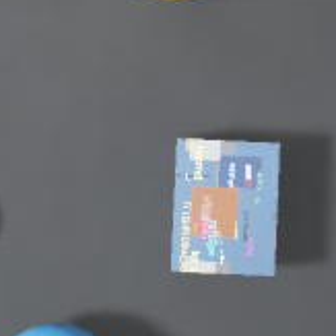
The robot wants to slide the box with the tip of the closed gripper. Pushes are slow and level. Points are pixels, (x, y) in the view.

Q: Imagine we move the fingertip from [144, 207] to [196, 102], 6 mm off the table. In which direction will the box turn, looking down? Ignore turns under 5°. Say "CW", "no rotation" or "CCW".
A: CW
